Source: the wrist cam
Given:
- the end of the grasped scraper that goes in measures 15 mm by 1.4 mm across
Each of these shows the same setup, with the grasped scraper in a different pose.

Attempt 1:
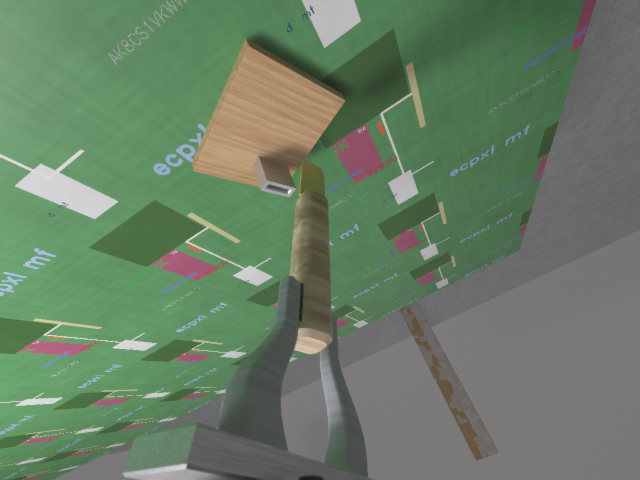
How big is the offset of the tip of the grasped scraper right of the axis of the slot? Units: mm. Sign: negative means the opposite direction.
25.7

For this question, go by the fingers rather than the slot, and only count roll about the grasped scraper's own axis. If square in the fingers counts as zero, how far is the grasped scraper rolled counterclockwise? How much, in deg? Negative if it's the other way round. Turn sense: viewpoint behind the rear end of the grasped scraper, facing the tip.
25

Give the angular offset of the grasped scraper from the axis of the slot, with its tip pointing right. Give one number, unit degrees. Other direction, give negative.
15
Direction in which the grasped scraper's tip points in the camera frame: [0.00, -0.71, 0.71]

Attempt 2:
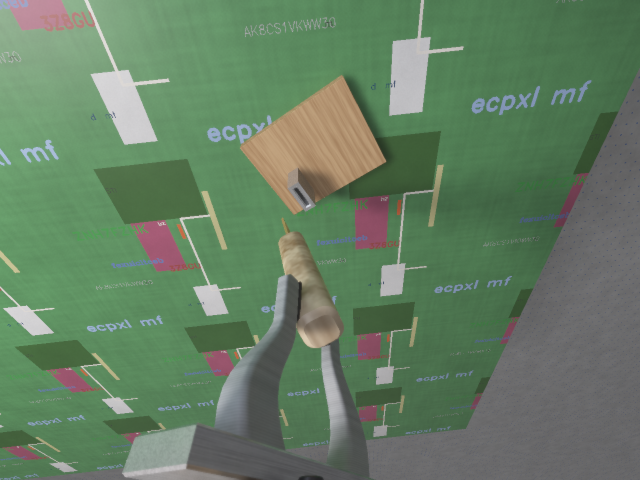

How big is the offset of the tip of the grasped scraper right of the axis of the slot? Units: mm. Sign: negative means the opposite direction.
-10.8

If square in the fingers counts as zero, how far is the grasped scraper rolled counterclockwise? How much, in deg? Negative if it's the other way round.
-13

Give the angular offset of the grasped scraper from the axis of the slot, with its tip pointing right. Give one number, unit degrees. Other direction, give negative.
-7
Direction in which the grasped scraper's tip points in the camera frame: [-0.20, -0.35, 0.92]

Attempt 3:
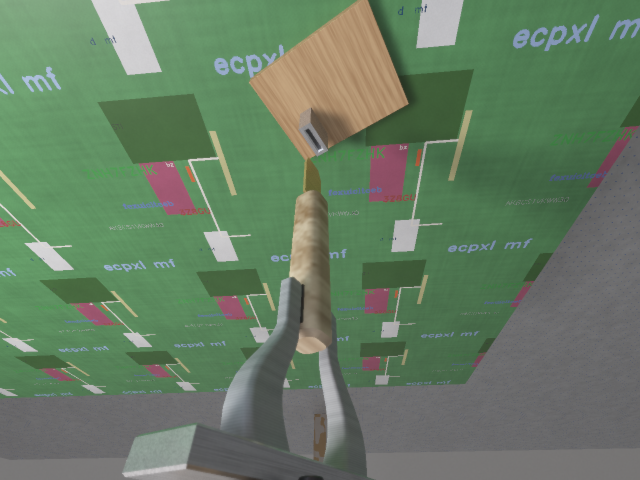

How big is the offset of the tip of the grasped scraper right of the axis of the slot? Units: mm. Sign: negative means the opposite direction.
0.0

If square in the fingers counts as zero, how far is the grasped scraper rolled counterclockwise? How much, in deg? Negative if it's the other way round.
0

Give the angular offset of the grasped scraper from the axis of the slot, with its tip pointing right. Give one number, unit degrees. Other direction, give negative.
0
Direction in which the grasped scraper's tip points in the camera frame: [0.00, -0.71, 0.71]

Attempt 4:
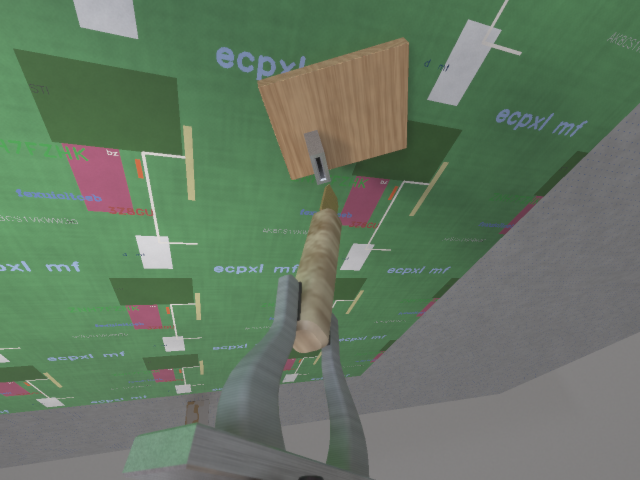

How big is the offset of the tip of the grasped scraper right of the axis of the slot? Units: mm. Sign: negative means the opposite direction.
3.3

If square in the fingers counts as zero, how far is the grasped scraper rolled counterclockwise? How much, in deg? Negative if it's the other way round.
-2

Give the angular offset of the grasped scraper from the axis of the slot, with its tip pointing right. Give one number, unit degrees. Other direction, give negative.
12
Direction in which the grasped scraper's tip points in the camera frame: [0.12, -0.56, 0.82]

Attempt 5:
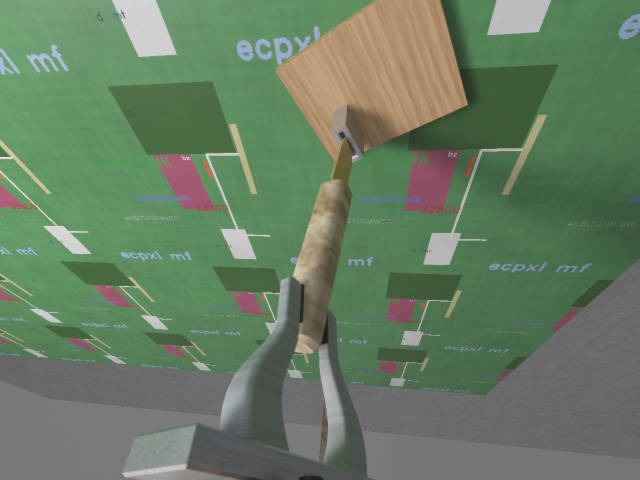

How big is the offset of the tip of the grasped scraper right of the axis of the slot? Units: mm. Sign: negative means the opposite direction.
0.4

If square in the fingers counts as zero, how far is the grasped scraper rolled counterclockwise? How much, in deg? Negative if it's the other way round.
-8

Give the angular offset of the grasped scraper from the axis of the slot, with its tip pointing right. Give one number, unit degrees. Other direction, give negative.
6
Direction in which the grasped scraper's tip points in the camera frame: [0.21, -0.78, 0.58]

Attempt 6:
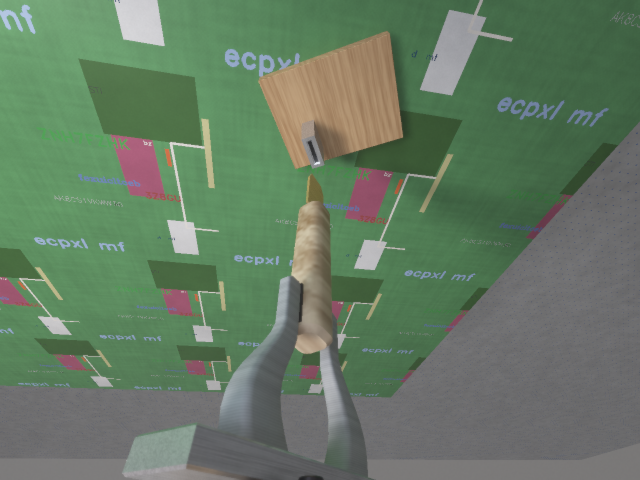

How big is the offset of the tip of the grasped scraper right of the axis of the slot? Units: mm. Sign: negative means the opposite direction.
1.3

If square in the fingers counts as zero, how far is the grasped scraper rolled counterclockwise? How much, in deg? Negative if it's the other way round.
0

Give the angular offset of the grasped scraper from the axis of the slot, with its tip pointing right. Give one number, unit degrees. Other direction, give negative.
2
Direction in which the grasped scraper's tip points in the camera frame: [0.01, -0.62, 0.78]

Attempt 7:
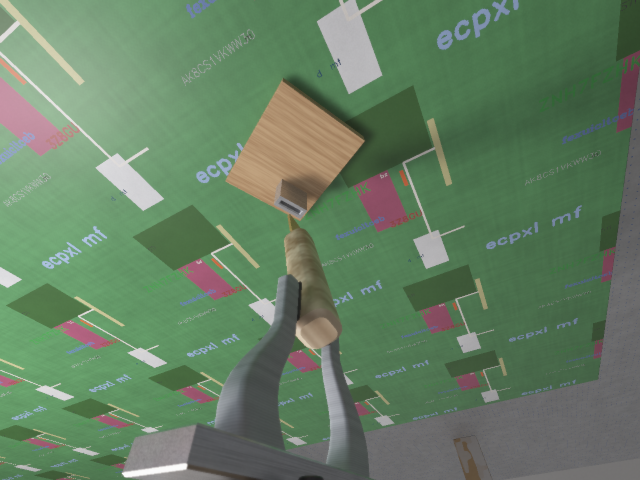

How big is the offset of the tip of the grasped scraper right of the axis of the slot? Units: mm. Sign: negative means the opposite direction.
3.0

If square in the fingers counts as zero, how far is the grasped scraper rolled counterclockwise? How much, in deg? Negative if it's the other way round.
-2

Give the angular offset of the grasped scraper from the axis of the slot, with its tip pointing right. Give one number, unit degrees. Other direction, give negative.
-5
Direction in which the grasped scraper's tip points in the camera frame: [-0.15, -0.38, 0.91]

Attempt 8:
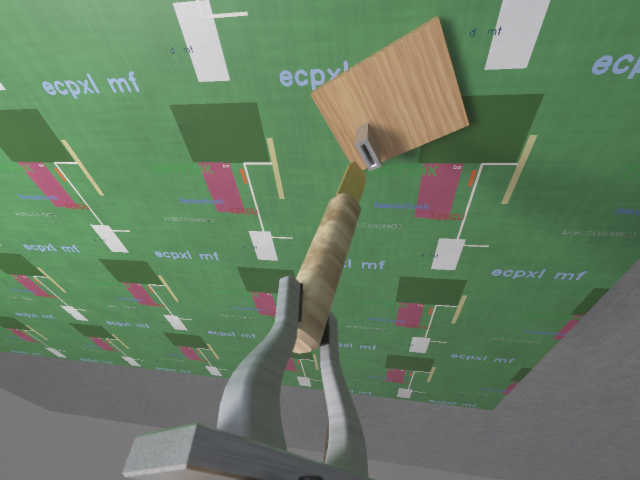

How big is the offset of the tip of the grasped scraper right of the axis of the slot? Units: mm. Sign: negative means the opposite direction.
-4.8

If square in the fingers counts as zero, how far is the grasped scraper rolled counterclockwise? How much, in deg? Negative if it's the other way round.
11

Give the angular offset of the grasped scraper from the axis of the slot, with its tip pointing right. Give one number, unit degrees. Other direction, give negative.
8
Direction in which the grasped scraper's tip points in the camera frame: [0.28, -0.68, 0.67]
